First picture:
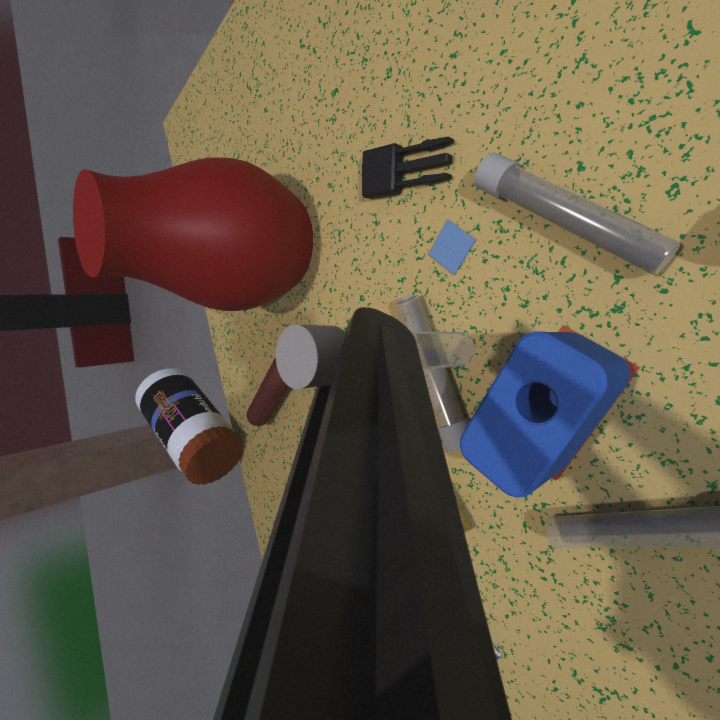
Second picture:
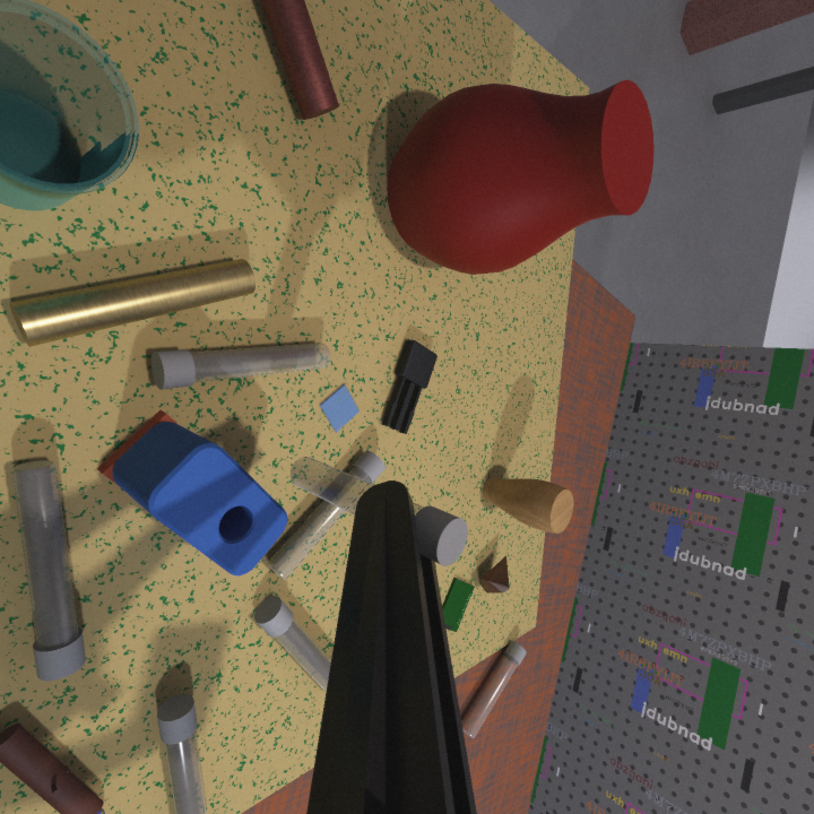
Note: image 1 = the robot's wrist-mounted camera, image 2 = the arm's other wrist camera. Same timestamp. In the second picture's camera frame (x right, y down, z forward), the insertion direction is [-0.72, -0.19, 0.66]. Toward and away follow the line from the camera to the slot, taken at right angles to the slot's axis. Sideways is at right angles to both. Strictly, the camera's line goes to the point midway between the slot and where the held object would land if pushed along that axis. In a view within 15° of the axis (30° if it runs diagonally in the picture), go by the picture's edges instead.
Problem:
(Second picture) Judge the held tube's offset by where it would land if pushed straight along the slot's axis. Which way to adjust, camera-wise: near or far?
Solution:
Near.
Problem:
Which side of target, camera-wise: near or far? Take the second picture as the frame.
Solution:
Far.
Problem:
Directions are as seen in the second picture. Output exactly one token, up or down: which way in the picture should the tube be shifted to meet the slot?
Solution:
down
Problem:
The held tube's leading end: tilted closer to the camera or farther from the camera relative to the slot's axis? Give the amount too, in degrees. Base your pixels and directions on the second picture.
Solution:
0°
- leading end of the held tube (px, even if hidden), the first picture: (460, 348)
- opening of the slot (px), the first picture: (534, 402)
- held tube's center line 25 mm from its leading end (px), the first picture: (418, 350)
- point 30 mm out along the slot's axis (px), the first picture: (492, 416)
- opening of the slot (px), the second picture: (237, 524)
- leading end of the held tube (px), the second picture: (302, 470)
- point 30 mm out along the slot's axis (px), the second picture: (285, 557)
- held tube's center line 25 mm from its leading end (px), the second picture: (345, 491)
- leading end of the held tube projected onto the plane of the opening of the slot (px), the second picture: (294, 467)
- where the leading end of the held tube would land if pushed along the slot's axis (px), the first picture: (467, 348)
